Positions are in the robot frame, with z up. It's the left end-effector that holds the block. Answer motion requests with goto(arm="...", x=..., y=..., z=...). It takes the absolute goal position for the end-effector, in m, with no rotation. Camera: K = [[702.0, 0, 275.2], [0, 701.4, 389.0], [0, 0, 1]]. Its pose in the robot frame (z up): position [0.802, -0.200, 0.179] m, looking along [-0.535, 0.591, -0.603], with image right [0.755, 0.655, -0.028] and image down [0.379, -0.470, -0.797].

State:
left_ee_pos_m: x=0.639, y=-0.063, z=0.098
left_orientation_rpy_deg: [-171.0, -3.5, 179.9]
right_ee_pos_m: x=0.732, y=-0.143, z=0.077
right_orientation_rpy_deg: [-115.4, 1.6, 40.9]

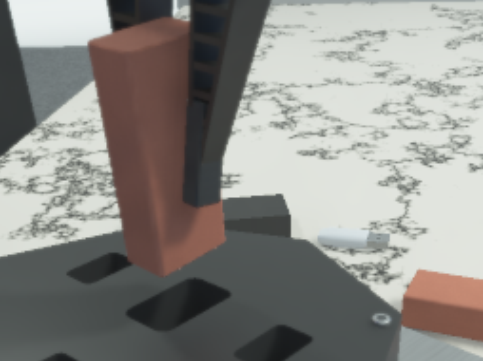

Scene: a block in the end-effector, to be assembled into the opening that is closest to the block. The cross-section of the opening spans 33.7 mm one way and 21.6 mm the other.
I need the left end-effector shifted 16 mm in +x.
goto(arm="left", x=0.655, y=-0.063, z=0.098)
